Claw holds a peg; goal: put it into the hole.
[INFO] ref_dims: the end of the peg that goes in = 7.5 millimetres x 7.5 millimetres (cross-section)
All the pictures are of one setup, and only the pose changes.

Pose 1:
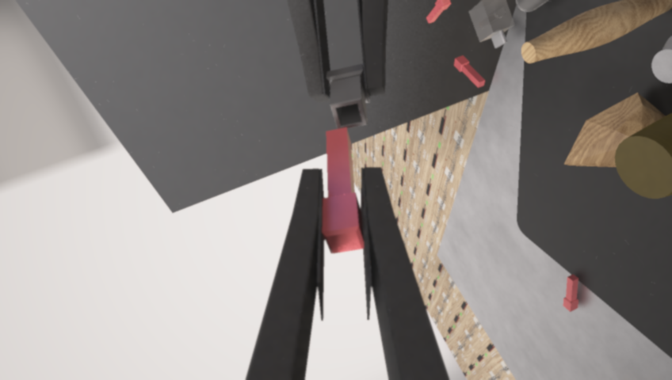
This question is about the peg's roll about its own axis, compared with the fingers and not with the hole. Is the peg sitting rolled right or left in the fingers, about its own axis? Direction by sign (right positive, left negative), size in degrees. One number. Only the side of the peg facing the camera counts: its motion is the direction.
-12
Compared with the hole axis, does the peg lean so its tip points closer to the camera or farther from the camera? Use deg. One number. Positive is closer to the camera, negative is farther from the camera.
4
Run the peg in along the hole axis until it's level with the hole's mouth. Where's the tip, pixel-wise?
[338, 131]

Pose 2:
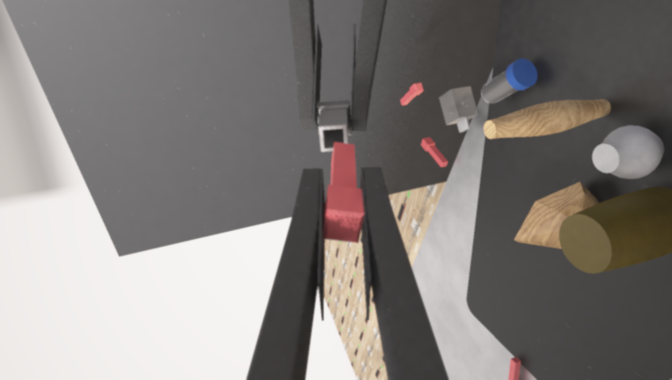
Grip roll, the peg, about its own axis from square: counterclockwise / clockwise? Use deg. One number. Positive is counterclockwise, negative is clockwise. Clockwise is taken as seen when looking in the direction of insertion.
-9
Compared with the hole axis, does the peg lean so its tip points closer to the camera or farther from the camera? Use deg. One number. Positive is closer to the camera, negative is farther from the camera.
0
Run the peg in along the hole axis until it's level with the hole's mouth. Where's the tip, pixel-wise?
[342, 138]

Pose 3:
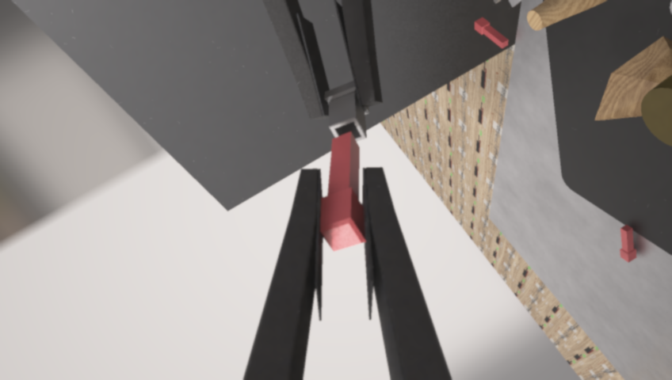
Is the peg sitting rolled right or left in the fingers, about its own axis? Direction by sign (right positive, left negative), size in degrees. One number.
-25
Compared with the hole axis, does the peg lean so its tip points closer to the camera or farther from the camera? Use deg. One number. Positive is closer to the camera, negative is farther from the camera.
-5
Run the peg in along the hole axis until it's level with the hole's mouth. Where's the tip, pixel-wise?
[345, 126]

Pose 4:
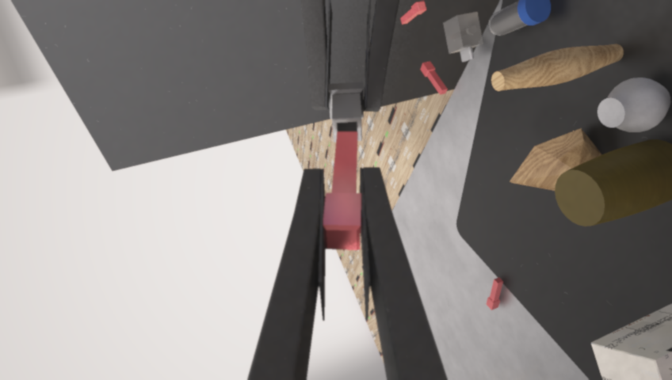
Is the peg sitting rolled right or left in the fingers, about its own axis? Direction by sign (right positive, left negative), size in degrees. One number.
0
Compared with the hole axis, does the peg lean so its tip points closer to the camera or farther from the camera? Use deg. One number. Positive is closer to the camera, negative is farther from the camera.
-2
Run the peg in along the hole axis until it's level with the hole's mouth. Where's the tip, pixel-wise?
[346, 123]

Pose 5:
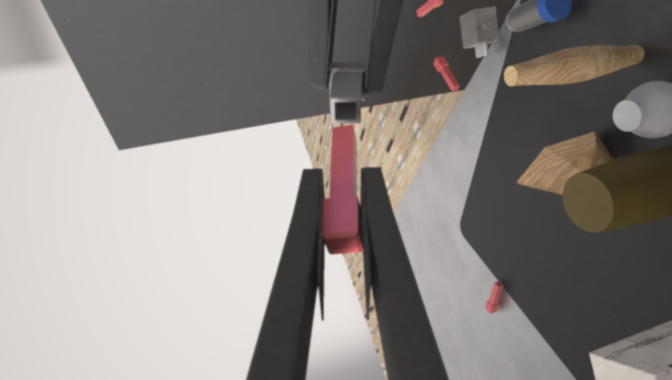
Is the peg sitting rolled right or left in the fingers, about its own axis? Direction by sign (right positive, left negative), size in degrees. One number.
-10
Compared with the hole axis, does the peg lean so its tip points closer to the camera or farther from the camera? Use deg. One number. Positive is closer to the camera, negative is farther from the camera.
4
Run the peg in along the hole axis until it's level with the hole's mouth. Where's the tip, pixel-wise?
[345, 119]

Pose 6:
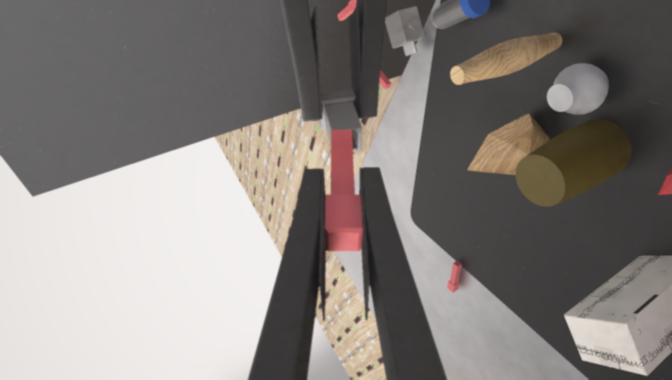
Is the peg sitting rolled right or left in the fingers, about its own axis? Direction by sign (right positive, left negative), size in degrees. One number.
2
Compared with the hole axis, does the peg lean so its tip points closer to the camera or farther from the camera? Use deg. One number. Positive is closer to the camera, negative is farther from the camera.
-3
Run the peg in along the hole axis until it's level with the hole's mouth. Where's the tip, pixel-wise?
[340, 134]

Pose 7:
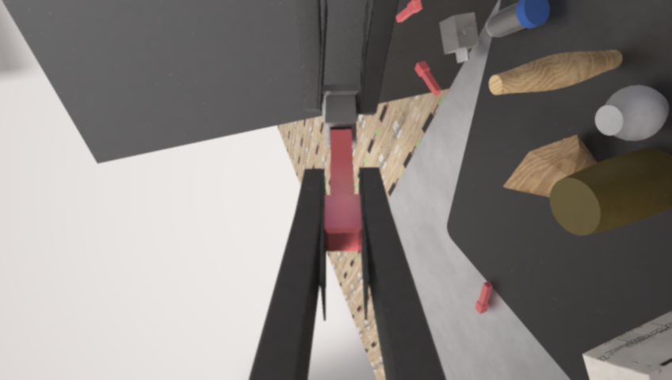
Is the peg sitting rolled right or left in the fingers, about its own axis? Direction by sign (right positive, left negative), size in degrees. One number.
0
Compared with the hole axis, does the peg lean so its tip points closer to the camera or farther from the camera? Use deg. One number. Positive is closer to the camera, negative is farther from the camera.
0
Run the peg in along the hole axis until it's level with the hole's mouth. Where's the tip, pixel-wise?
[341, 135]
